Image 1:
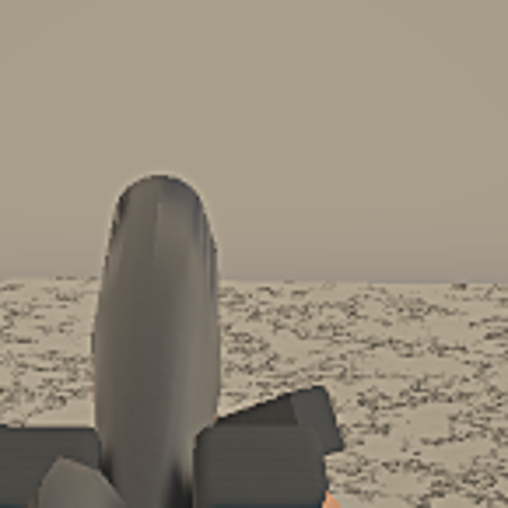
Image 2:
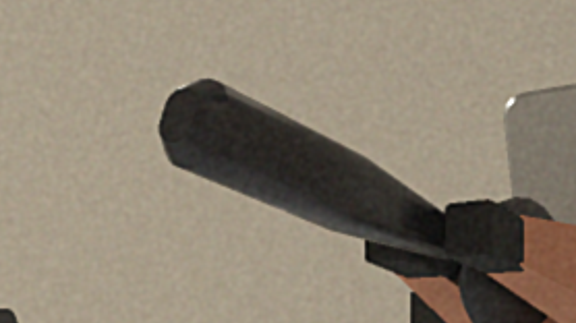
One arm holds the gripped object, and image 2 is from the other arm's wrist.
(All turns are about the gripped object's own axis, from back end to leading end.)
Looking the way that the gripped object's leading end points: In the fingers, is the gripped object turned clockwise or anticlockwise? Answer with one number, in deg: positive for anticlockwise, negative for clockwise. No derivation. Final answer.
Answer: 17
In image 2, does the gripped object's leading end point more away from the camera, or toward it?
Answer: toward
